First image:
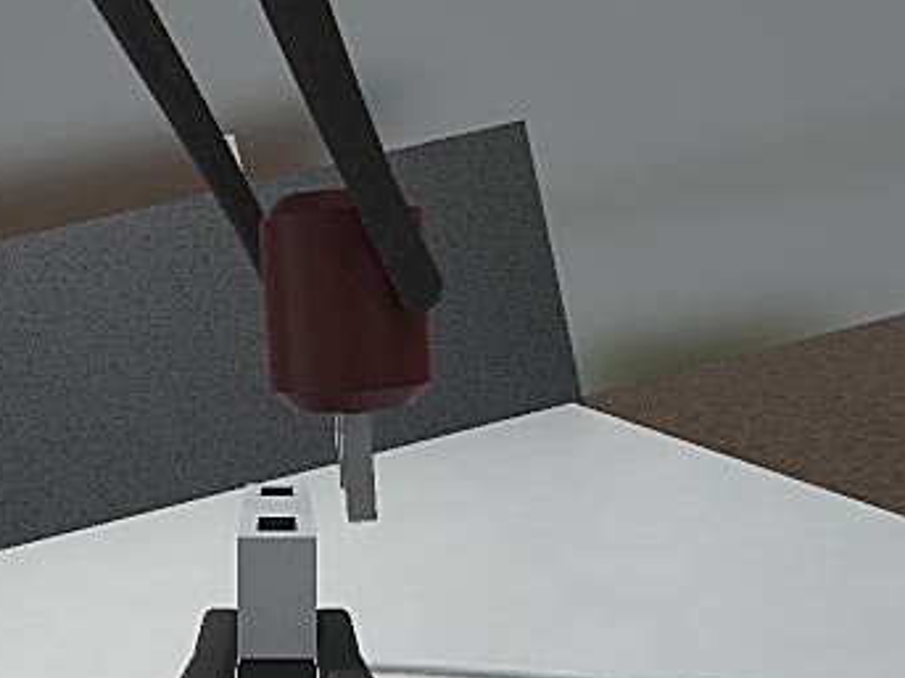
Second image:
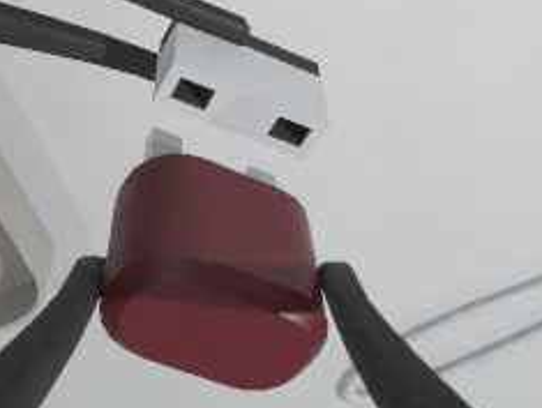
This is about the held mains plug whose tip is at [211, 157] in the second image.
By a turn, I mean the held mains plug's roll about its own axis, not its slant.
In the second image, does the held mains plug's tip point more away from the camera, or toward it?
away

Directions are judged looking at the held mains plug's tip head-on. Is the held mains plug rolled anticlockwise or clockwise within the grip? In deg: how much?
26 degrees anticlockwise

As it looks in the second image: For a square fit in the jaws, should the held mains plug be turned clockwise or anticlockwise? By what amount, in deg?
26 degrees anticlockwise

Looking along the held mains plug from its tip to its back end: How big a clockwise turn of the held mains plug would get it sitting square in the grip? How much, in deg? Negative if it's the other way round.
26

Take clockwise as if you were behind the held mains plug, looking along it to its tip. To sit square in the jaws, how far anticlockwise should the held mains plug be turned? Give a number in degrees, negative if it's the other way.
26
